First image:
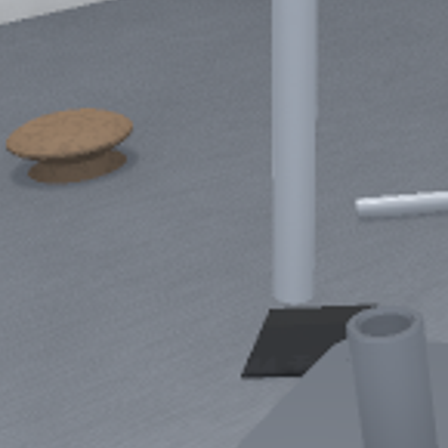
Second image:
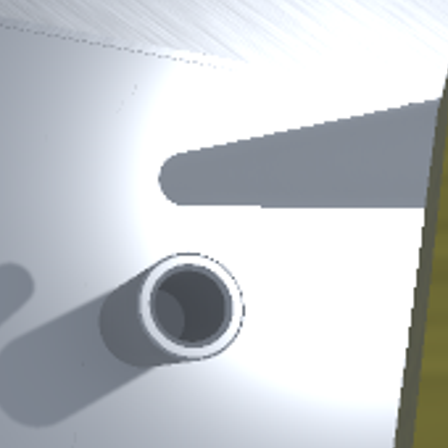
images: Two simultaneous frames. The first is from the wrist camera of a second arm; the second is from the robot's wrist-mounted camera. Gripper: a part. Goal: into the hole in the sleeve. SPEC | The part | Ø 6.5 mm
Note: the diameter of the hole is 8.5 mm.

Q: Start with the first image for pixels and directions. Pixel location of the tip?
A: [293, 294]

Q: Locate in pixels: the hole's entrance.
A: [384, 321]

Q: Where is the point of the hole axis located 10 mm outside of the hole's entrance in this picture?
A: [377, 266]

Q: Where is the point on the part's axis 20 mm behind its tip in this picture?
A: [294, 180]

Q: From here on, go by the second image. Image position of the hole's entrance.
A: [191, 305]

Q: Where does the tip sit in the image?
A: [186, 179]

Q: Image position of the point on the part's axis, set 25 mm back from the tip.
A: [238, 173]

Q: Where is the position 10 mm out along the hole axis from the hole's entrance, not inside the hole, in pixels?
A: [208, 299]

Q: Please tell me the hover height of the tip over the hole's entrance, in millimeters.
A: 5.4

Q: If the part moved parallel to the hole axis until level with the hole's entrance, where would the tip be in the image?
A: [177, 186]

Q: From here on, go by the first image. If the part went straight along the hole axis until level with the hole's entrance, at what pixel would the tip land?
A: [298, 323]

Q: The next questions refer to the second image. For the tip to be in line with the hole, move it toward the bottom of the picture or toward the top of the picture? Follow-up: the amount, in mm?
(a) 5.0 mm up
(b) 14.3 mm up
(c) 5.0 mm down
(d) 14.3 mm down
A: d

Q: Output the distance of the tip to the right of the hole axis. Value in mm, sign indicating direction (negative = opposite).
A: -0.8

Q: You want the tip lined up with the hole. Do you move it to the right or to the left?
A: right

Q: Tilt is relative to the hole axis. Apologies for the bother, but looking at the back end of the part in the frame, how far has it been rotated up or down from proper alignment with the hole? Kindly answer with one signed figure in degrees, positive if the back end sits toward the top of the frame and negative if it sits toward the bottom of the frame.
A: -9°

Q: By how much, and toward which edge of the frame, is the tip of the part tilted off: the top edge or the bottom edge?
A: 9° toward the top edge
